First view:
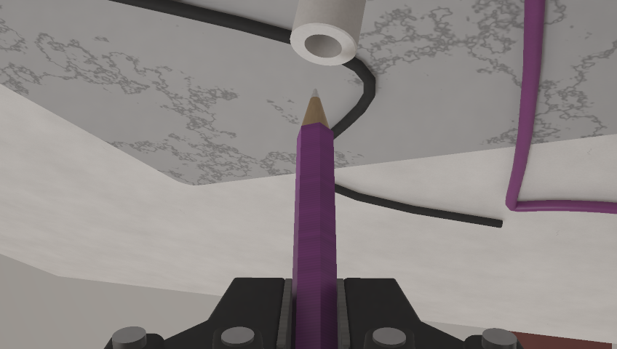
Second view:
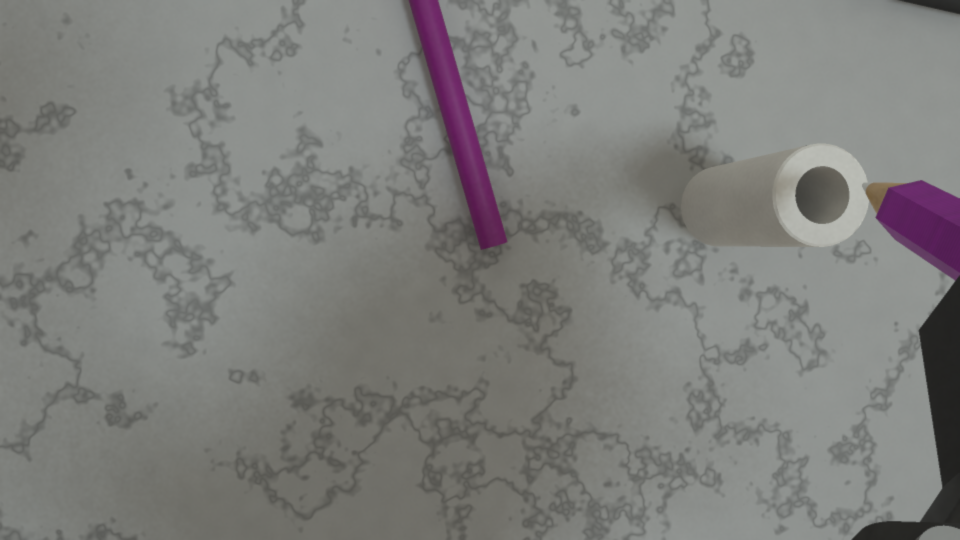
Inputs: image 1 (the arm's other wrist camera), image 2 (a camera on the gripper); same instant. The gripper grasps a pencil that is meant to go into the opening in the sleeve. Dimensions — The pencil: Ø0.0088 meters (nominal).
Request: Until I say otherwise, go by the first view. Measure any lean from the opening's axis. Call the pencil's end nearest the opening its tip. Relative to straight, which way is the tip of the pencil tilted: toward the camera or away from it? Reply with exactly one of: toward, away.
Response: away

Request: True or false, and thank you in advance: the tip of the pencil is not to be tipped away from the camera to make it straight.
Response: True

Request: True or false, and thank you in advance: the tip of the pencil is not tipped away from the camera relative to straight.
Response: False

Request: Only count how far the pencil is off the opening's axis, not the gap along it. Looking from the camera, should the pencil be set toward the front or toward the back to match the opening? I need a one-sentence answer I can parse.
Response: It should be set toward the front.

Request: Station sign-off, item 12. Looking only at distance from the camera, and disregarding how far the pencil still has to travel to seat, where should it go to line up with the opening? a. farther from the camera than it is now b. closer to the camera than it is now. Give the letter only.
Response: b

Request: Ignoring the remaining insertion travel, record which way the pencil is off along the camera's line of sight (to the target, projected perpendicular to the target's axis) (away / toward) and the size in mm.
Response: Away, 0.8 mm

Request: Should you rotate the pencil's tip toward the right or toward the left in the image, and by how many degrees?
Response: Toward the right, 8°

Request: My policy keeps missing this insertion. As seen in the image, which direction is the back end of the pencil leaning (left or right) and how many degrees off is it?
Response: Right, 8 degrees
